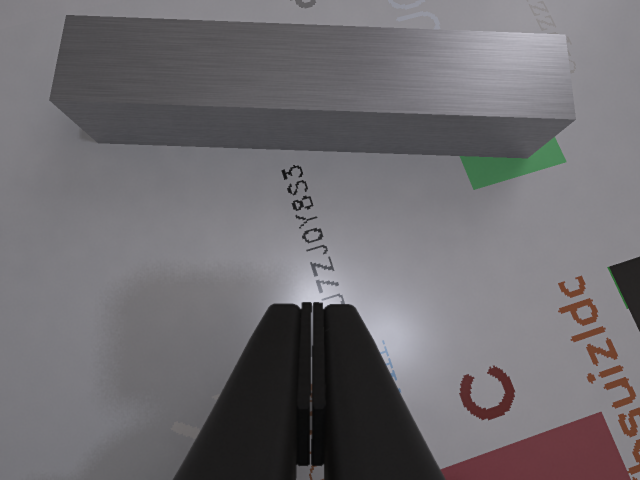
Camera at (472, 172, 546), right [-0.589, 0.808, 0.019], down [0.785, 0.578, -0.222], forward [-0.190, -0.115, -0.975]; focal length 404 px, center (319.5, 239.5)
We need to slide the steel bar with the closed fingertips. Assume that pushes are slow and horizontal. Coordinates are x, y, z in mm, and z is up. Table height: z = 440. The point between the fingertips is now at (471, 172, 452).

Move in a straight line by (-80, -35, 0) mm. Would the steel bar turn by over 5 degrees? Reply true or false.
true

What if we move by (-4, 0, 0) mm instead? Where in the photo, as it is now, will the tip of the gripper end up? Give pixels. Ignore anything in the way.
(322, 314)

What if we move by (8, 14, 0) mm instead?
(343, 398)
